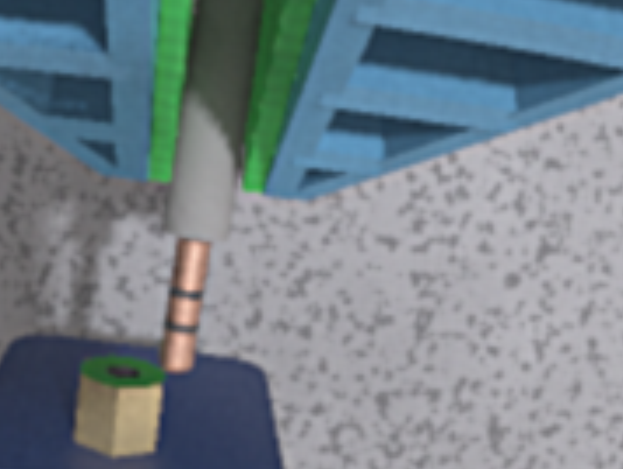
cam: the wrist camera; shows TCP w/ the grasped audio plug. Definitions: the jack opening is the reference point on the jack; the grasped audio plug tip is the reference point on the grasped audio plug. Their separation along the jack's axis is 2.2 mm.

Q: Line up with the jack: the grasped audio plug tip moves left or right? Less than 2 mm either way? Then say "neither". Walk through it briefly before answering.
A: Tip at [174, 368], jack at [123, 372]
Gap along the axis ≈ 2.2 mm
Pushed straight in, it lands at [172, 387]
Its miss has a component of 50.6 px right
Scale that way ≈ 9.65 px/mm
Offset = 50.6 / 9.65 = 5.2 mm
Answer: left

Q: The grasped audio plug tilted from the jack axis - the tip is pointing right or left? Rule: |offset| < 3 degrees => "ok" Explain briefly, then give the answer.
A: Tip at [174, 368]
30 mm back along its center line: [219, 72]
If it were straight, that would be at [212, 71]
The difference has a component of 7.9 px right
At about 10.42 px/mm, that's 7.9 / 10.42 = 0.8 mm
Its rear end leans asin(0.8 / 30) = 2° that way, so its tip points left
Answer: ok

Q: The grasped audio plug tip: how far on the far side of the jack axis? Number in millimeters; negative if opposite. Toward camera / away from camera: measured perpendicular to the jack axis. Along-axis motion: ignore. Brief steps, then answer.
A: Tip at [174, 368], jack at [123, 372]
Gap along the axis ≈ 2.2 mm
Pushed straight in, it lands at [172, 387]
Its miss has a component of 9.8 px to the near side
Scale that way ≈ 3.6 px/mm
Offset = 9.8 / 3.6 = 2.7 mm
Answer: -2.7
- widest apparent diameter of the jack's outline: 36 px
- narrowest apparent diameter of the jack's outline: 13 px
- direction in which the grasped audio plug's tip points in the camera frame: [-0.15, 0.98, 0.13]
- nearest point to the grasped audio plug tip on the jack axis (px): [125, 352]
